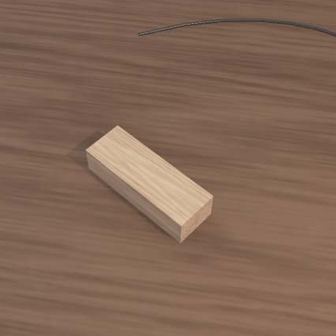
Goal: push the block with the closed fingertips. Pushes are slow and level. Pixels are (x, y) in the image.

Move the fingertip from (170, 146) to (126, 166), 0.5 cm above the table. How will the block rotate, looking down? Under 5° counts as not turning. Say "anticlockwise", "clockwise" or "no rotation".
anticlockwise
